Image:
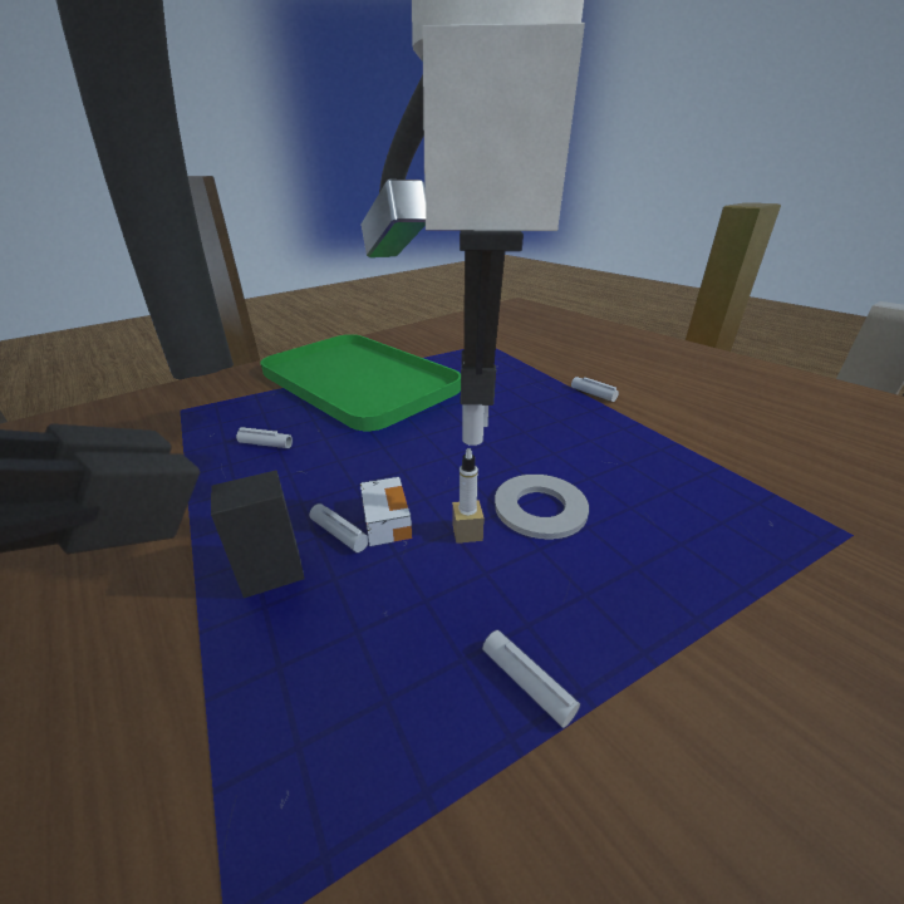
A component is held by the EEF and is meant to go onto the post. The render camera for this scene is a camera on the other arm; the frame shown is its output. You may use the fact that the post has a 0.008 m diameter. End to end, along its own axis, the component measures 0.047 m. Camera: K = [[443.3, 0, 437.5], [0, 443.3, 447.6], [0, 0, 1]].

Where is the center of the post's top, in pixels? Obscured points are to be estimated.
[468, 449]
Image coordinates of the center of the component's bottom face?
[472, 440]
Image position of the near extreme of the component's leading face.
[472, 445]
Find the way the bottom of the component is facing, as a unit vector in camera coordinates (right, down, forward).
[0.02, 0.85, 0.52]
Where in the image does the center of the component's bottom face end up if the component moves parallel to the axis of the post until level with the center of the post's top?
[472, 444]
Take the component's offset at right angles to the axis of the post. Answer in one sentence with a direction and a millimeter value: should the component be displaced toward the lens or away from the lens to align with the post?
It should be displaced 5 mm toward the lens.
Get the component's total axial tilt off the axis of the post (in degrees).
1°
